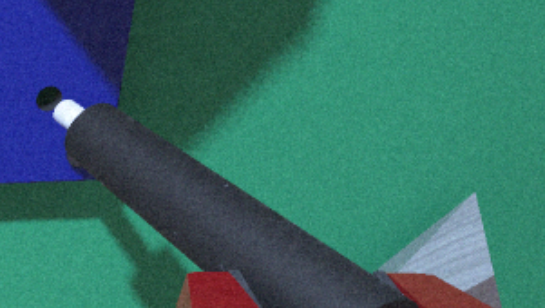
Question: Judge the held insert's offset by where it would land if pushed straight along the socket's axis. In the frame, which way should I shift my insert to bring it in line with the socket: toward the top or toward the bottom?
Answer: bottom

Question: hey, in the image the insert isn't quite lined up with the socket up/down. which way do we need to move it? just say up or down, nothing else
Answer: down

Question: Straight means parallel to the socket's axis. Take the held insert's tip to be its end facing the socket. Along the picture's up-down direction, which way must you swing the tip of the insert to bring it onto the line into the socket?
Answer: Downward

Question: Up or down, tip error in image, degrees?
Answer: Up 8°

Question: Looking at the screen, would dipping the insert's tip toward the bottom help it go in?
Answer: Yes

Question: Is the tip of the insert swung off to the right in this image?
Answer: No.

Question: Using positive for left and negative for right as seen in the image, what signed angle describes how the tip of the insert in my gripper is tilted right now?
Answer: 19°

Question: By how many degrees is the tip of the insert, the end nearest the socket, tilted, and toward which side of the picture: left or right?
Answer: 19° to the left
